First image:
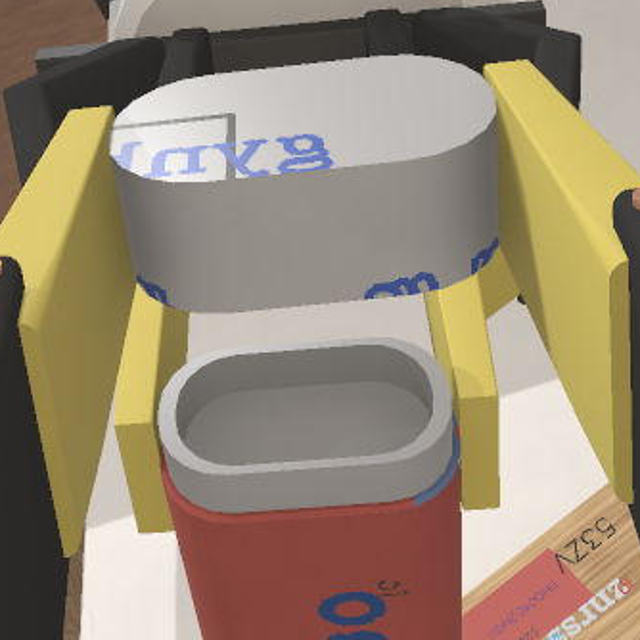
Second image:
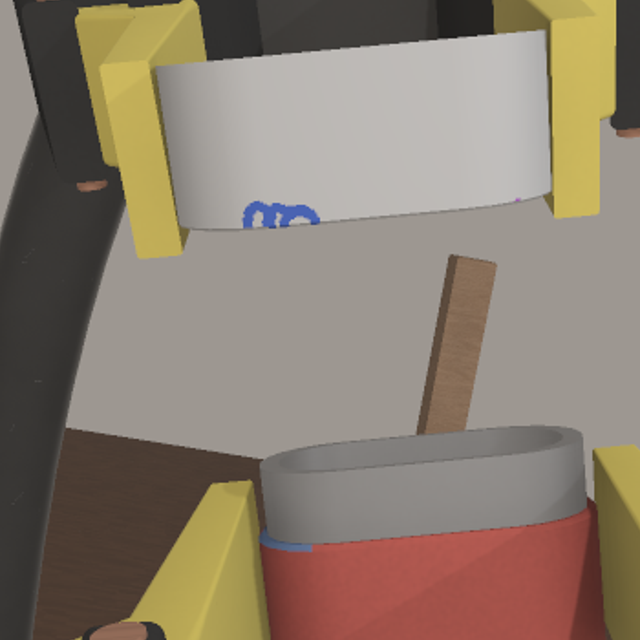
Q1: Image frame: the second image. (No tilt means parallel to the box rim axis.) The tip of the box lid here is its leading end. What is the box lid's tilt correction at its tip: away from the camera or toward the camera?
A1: The tip needs 10° toward the camera.

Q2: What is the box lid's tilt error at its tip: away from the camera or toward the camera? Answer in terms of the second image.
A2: The tip is off by 10° away from the camera.

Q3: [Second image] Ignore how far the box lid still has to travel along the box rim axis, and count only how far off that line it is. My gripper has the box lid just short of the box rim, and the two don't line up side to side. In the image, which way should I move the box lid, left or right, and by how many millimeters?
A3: Right, 3.8 mm
